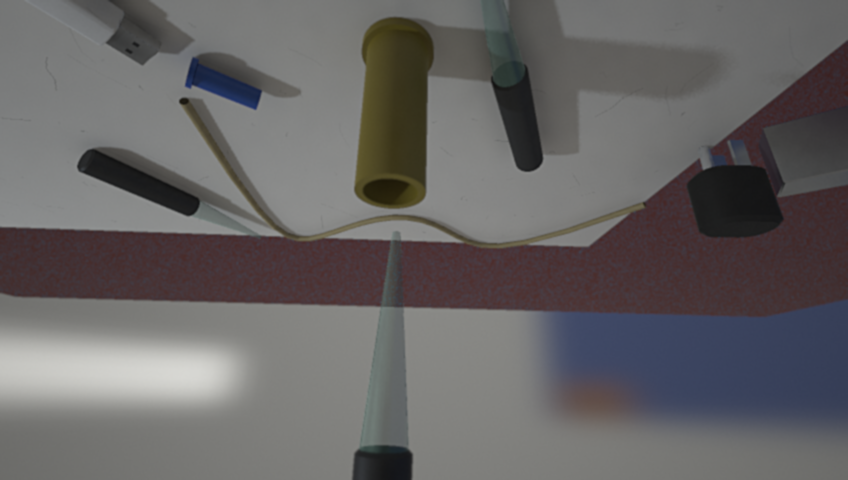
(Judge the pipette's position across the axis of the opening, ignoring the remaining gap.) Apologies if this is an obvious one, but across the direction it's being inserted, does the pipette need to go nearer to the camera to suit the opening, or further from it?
further
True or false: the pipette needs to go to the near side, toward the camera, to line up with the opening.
False
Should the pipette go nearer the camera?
No
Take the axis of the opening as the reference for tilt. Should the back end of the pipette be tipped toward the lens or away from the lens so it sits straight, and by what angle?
Toward the lens, 1.5°
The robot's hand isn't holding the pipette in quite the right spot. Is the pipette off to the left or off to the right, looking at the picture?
It's off to the right.
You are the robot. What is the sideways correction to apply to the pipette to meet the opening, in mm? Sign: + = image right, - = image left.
-2.4 mm
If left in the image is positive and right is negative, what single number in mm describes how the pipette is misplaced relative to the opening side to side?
-2.4 mm
